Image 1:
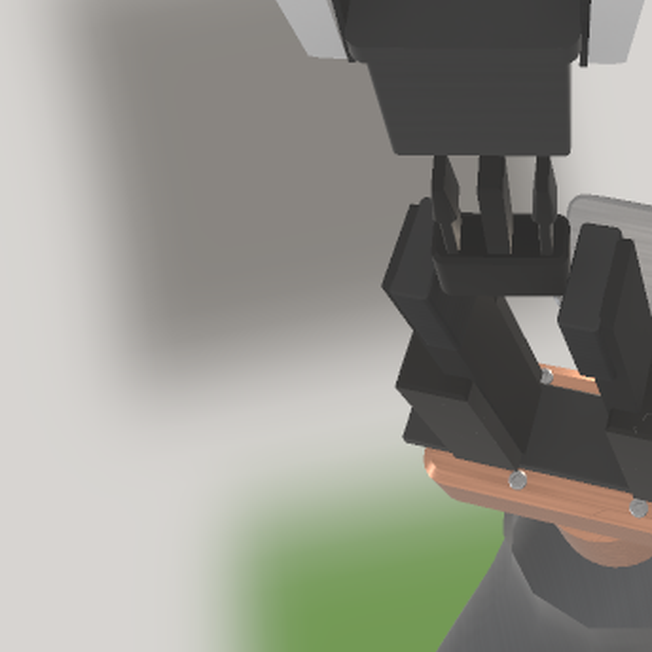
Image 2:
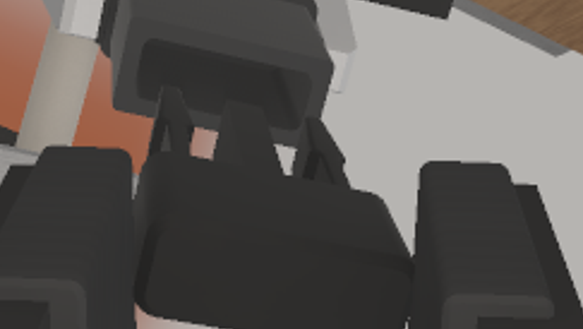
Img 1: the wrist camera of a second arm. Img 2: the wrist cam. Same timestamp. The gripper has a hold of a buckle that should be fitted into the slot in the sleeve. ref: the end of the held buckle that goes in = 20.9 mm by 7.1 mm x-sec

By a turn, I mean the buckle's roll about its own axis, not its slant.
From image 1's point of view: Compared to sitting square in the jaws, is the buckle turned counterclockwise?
yes
